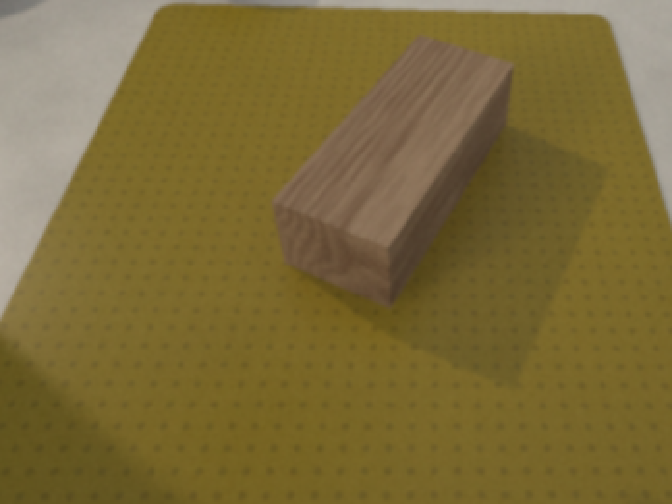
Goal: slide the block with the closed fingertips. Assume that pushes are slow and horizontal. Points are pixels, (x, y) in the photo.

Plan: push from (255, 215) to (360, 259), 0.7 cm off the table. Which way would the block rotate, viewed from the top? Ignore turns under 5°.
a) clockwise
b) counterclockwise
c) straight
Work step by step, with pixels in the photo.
In the photo, it goes mostly right.
The center of mass is at (406, 157). Projected to the push's height, it's at (406, 178).
The push's line passes below the center of mass.
Pushing right, below the center of mass, turns it counterclockwise.
Answer: b
